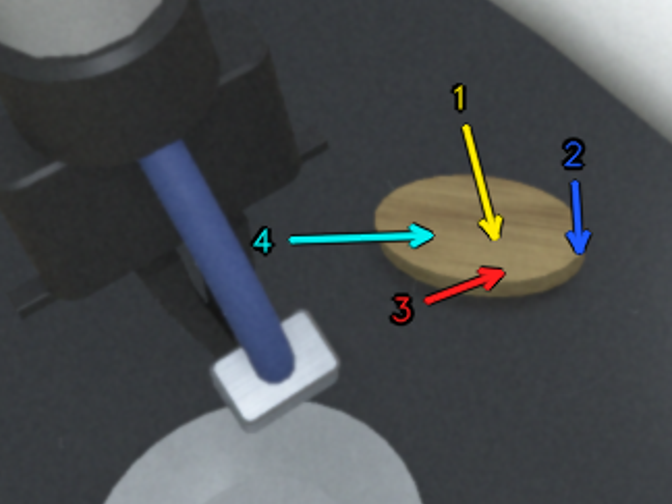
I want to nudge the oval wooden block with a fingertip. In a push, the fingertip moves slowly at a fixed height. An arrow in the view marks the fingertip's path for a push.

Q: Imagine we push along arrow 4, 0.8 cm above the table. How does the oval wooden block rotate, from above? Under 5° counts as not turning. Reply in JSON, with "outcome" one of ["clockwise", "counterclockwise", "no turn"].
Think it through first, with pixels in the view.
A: The push goes from (292, 240) to (429, 235).
In the view, it goes mostly right.
The center of mass is at (480, 234).
The push's line passes through the center of mass.
Pushing right, through the center of mass, slides it with almost no turn.
Answer: {"outcome": "no turn"}
